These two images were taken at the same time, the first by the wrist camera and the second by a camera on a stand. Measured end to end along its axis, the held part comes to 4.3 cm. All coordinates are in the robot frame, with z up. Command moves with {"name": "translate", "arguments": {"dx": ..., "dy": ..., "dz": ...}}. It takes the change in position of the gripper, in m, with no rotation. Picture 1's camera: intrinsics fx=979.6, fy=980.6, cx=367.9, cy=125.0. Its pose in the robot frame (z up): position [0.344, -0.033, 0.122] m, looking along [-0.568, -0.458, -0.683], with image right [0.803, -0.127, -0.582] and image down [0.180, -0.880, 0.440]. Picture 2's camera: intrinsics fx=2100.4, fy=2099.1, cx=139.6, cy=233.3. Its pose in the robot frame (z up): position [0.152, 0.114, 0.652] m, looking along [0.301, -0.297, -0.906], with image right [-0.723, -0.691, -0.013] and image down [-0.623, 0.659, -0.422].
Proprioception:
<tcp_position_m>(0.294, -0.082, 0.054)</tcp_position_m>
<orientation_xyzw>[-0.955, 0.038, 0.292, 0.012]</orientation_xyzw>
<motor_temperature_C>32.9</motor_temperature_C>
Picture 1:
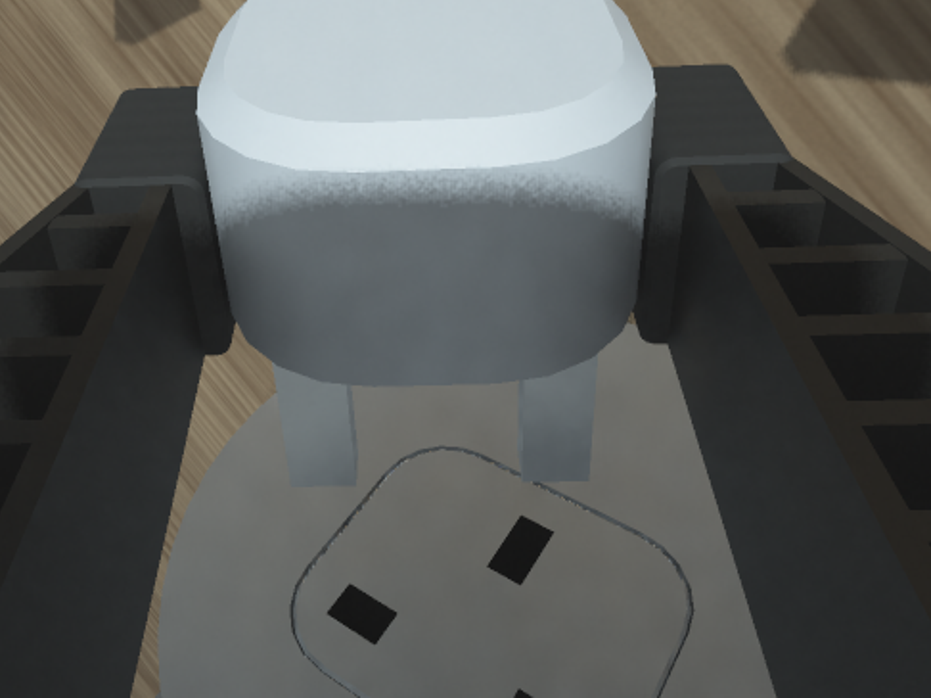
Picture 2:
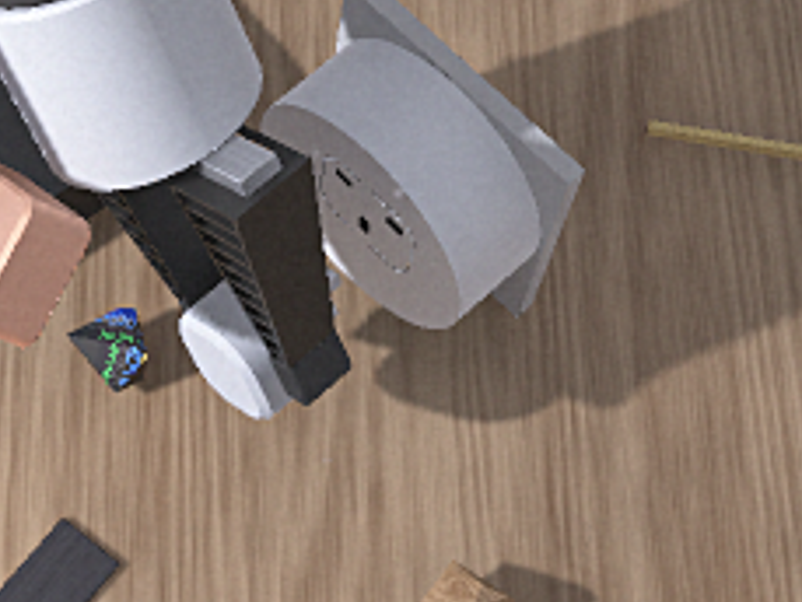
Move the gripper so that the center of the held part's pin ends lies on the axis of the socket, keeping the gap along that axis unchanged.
{"name": "translate", "arguments": {"dx": 0.007, "dy": -0.001, "dz": 0.002}}
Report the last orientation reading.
[-0.955, 0.038, 0.292, 0.012]
